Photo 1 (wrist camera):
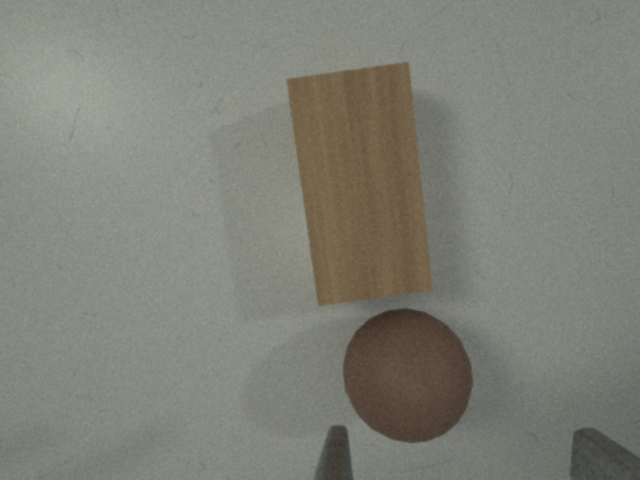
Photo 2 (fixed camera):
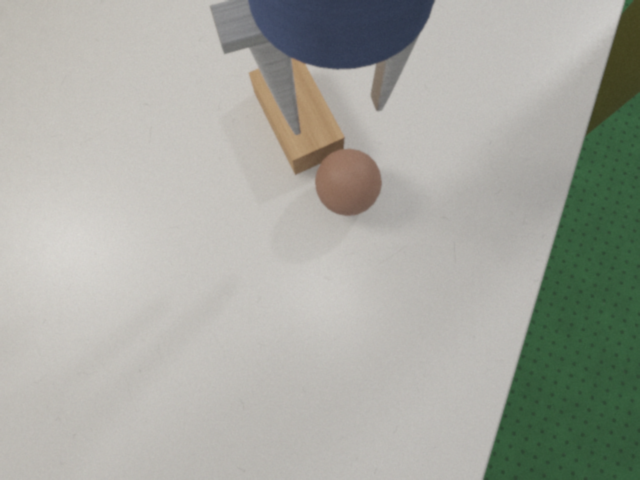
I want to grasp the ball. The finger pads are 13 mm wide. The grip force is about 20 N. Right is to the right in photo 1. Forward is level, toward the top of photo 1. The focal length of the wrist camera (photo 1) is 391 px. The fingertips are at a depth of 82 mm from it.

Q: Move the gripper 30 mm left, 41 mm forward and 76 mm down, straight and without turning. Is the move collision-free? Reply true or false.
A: false
